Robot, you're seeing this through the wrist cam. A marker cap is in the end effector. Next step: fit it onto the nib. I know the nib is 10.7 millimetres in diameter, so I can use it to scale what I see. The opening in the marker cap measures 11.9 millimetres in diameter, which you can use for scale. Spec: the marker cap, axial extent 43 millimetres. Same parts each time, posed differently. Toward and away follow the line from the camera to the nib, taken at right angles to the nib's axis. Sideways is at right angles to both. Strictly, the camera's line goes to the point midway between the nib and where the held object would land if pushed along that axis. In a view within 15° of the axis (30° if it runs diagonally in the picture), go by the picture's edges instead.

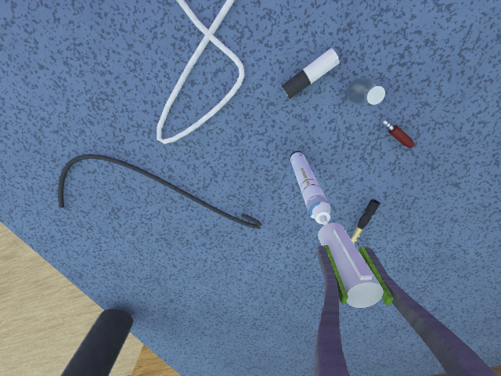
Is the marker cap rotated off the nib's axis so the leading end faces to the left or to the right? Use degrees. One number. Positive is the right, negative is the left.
-3
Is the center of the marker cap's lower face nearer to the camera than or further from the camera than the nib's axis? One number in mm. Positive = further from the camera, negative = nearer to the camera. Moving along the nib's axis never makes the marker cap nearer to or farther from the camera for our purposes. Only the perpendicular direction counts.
-1.7
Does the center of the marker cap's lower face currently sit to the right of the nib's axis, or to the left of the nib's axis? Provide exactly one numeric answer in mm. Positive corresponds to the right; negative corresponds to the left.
0.9

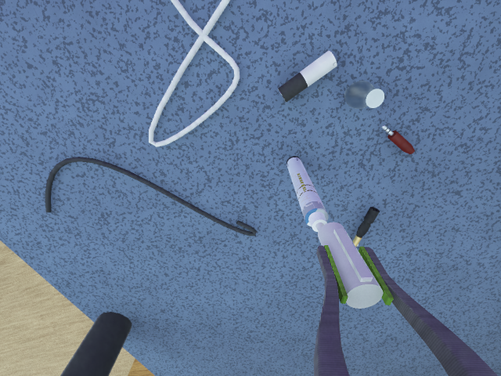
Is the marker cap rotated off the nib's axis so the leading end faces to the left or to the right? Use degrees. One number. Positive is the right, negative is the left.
-2
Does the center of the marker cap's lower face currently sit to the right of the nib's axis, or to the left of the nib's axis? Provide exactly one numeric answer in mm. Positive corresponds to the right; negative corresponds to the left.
4.4

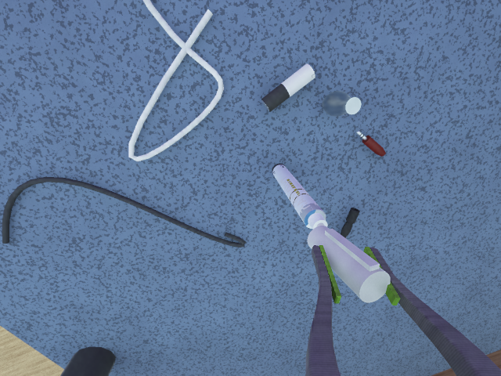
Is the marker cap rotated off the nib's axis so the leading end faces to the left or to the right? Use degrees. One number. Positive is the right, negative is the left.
-11
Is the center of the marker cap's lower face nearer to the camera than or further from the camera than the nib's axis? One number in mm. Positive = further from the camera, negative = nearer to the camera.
-3.5
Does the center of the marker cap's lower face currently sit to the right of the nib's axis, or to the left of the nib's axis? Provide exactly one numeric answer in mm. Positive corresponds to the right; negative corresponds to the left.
-4.6

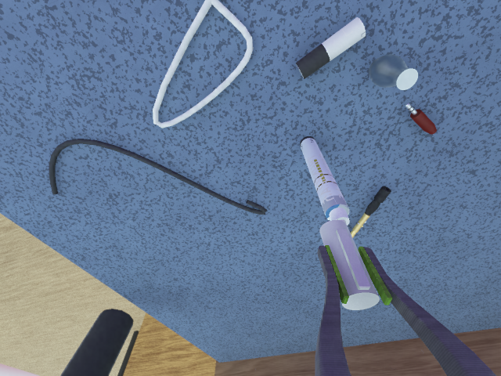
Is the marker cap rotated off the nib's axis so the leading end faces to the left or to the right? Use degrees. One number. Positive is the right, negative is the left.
0
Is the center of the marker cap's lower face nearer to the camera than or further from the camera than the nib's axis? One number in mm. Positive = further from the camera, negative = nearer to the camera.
-5.3
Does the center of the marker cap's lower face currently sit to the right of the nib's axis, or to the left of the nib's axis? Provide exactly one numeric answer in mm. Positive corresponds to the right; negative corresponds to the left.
-5.9

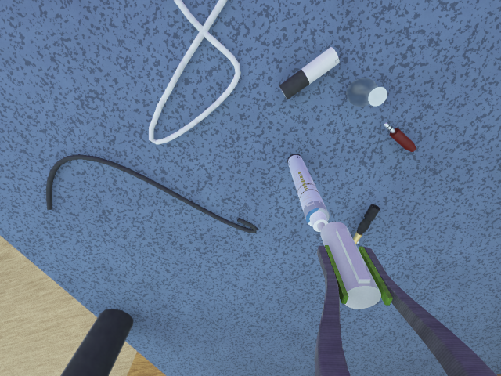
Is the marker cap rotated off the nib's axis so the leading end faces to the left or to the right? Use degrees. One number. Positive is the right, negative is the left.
1
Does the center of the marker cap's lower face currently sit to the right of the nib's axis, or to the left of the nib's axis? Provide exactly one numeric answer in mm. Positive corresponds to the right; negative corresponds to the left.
5.6

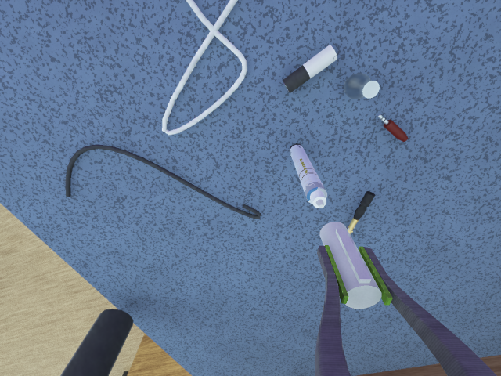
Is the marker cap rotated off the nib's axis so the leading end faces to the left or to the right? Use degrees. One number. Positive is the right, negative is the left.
0
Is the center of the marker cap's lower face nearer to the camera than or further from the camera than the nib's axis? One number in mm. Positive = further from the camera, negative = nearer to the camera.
0.0
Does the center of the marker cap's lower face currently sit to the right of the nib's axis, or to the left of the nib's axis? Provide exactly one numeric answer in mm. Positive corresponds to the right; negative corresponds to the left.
0.0

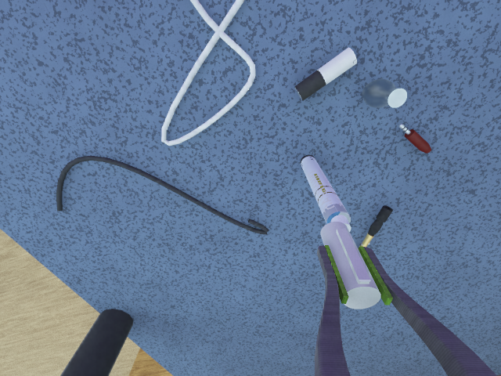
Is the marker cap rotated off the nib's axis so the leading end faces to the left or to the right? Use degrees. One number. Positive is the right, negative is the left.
2
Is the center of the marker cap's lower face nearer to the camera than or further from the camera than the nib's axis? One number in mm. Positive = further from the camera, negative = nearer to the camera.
-6.5
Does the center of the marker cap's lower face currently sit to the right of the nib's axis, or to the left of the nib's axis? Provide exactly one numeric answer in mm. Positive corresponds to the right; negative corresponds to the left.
-5.3

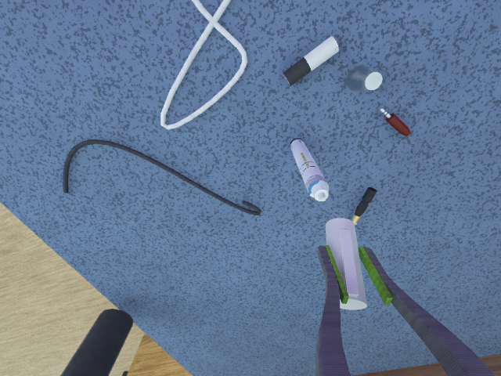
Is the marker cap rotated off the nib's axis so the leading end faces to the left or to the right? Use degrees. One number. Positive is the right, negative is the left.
17
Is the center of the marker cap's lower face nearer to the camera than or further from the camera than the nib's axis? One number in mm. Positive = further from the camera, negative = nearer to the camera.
2.3
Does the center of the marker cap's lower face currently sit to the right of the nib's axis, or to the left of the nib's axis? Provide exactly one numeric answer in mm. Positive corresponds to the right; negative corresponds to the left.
1.9
